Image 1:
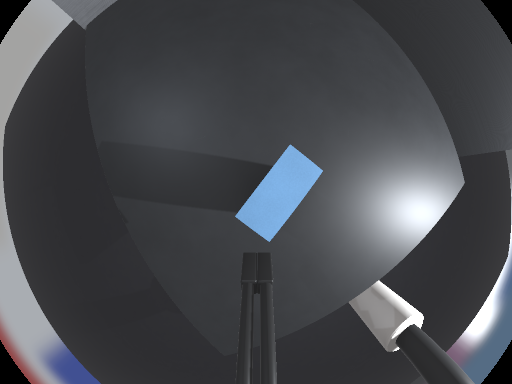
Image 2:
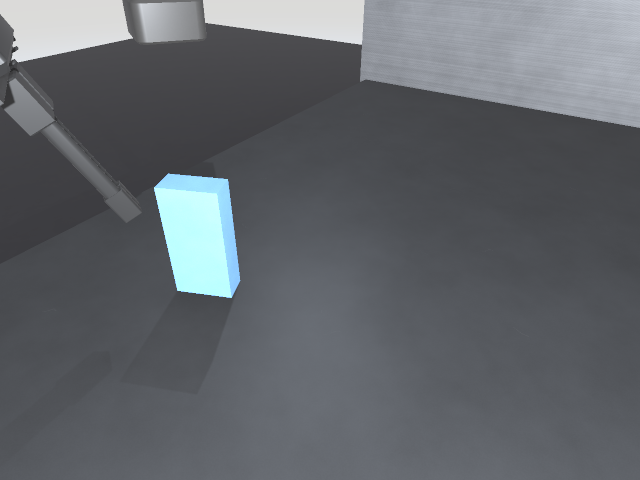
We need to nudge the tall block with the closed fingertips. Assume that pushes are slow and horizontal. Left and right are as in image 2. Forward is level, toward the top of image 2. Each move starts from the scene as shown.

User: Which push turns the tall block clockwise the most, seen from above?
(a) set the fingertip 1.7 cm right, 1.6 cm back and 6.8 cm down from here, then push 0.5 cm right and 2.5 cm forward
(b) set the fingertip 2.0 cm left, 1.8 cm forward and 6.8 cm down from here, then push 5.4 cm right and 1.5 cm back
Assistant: (a)
